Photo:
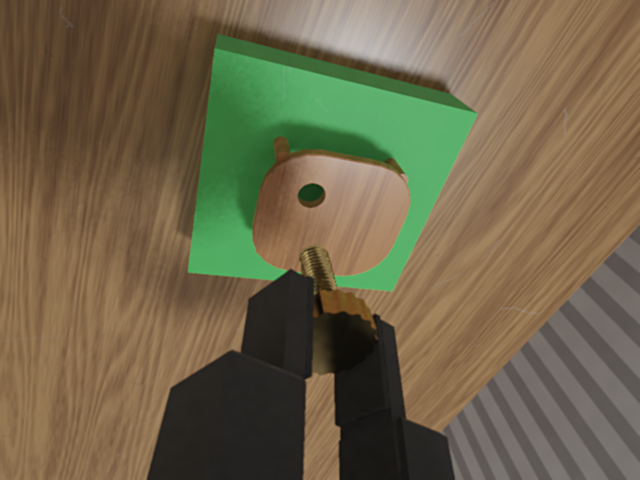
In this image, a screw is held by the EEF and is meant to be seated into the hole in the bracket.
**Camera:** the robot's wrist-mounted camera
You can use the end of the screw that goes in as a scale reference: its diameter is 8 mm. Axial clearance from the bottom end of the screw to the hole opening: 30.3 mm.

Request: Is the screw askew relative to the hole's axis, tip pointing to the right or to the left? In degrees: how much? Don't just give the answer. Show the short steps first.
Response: Tip at (313,256)
20 mm back along its center line: (324,311)
If it were straight, that would be at (327,312)
The difference has a component of 1.8 px to the left
At about 4.51 px/mm, that's 1.8 / 4.51 = 0.4 mm
Its rear end leans asin(0.4 / 20) = 1° that way, so its tip points to the right
Answer: 1° right

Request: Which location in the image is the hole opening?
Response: (311,195)

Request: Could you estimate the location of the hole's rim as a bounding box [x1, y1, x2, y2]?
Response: [297, 183, 325, 207]

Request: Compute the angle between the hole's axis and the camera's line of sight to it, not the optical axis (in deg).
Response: 31

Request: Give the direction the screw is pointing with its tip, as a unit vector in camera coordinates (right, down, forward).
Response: [-0.15, -0.57, 0.81]

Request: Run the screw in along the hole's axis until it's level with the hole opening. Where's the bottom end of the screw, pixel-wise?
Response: (299,197)

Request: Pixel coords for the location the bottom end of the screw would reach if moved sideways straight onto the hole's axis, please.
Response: (328,254)
